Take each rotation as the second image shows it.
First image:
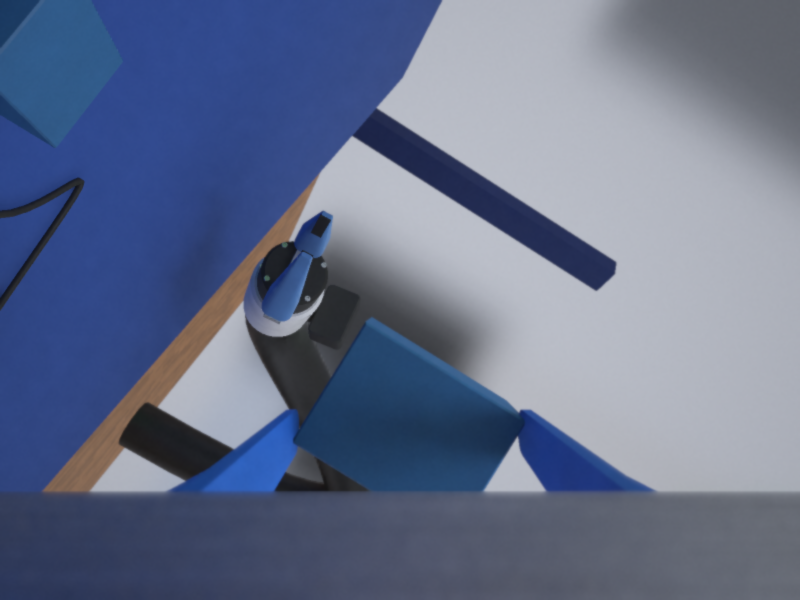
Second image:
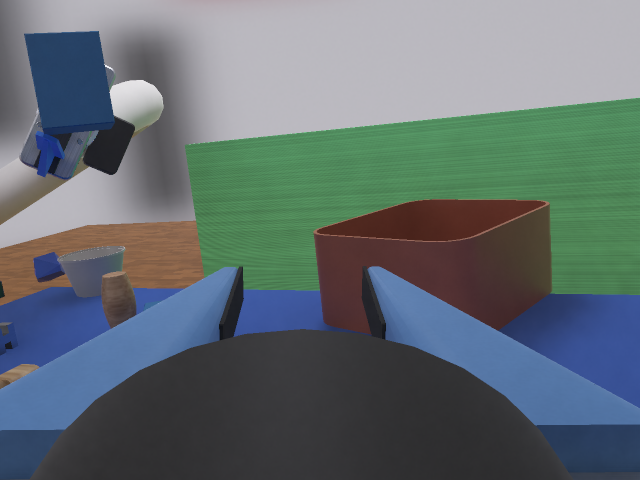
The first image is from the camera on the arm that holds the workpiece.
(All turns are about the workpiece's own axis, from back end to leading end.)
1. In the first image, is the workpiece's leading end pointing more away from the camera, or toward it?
away
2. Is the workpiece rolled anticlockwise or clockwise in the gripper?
anticlockwise
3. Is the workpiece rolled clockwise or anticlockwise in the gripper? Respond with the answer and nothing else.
anticlockwise
